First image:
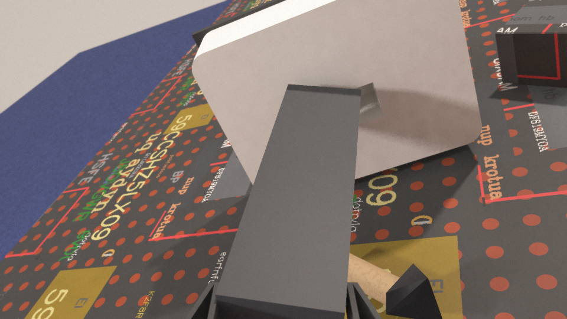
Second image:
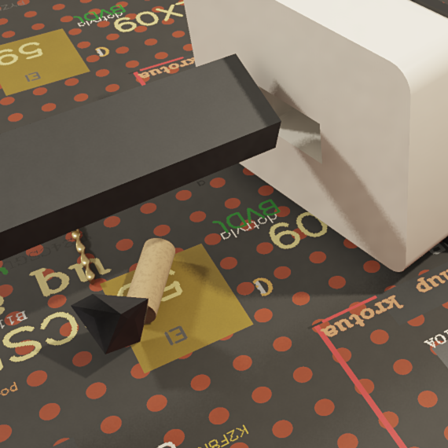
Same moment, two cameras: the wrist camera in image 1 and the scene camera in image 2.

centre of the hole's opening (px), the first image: (344, 111)
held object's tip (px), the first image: (323, 103)
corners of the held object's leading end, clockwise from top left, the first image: (288, 84), (361, 89), (357, 122), (288, 116)
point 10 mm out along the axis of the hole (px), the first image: (346, 120)
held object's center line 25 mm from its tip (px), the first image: (318, 130)
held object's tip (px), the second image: (255, 101)
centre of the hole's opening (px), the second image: (290, 124)
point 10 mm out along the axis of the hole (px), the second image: (271, 135)
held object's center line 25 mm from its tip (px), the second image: (199, 122)
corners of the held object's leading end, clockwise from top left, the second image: (235, 53), (281, 121), (275, 147), (232, 82)
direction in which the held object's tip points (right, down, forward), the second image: [0.80, -0.40, 0.45]
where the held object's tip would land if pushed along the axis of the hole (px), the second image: (275, 90)
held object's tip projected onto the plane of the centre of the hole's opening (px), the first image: (322, 94)

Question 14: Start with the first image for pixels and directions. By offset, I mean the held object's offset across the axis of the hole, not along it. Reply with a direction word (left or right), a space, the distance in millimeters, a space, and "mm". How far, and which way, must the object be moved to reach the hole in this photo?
right 9.7 mm

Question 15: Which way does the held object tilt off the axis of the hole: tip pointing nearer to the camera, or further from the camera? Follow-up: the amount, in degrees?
1° nearer

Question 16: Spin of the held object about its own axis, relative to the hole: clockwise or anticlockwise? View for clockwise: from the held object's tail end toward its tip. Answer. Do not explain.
clockwise

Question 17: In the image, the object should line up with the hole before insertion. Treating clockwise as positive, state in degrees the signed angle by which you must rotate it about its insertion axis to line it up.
-22°

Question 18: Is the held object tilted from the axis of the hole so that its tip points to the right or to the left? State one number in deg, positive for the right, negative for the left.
10

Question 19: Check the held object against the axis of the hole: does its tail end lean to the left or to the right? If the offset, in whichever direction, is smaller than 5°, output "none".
left

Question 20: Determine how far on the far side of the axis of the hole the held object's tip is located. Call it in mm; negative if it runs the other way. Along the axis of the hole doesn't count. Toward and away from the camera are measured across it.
-12.1

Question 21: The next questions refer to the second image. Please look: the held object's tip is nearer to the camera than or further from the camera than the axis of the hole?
nearer

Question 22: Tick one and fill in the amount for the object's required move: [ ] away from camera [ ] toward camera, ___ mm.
Away from camera, 3.3 mm
